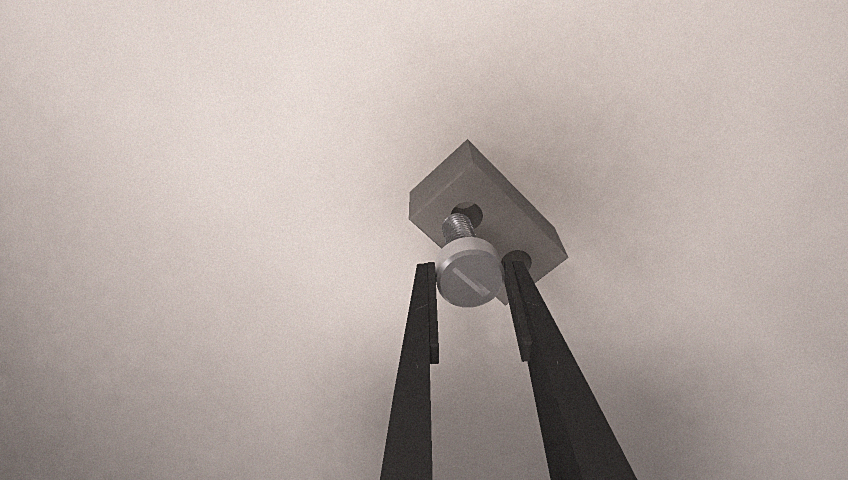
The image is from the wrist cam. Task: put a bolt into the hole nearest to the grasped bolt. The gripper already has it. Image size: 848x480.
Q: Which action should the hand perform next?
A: Swing the bolt's rear end 3° left, pivoting on its tip. Move the bolt 3.6 mm right and 1.3 mm closer to the camera. Then guide it straight in.

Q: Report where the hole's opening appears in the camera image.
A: (466, 216)

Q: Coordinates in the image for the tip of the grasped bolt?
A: (456, 226)

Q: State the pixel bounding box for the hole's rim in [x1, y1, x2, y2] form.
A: [450, 201, 482, 230]

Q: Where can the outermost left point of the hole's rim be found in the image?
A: (450, 219)

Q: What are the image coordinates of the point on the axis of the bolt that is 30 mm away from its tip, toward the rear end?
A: (469, 275)

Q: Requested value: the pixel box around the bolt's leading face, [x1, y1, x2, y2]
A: [442, 212, 471, 239]

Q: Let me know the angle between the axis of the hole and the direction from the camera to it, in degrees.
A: 27°

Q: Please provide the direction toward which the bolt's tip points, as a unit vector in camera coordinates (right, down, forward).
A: [-0.07, -0.48, 0.87]

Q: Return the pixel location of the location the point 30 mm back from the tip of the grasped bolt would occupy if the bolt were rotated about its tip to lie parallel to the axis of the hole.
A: (463, 275)

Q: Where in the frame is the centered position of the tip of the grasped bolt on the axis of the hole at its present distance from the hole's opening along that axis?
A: (467, 221)

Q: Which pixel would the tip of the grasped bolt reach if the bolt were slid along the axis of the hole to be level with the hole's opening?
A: (456, 221)
